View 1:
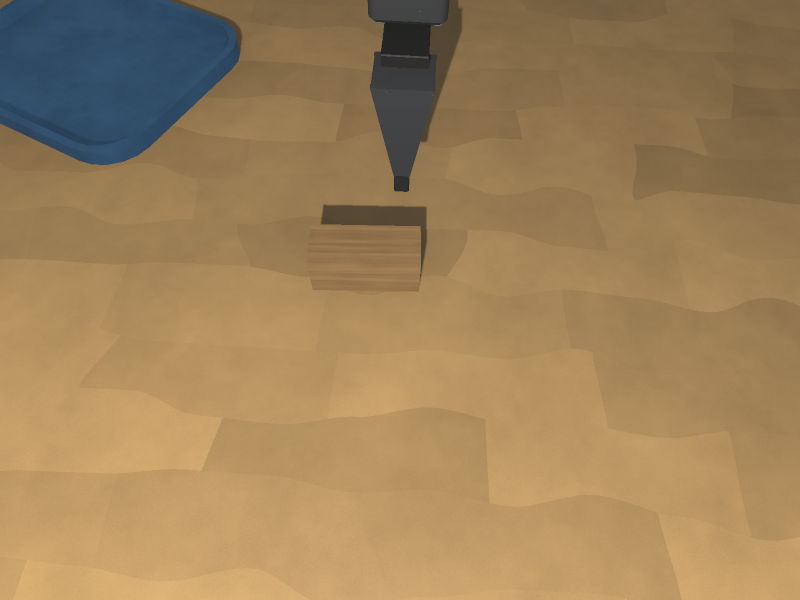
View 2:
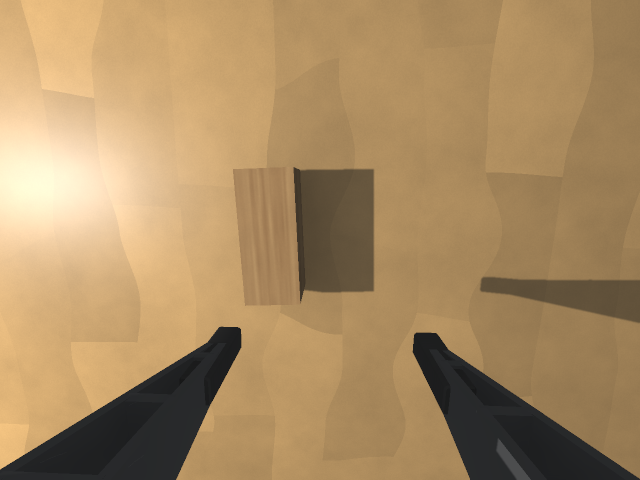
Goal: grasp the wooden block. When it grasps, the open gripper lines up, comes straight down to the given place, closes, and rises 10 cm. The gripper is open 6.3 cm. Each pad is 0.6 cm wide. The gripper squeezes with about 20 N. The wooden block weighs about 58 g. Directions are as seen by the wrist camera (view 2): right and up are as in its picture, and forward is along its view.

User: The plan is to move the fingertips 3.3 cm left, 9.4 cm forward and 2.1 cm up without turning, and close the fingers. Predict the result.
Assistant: It's held firmly, and lifts cleanly.
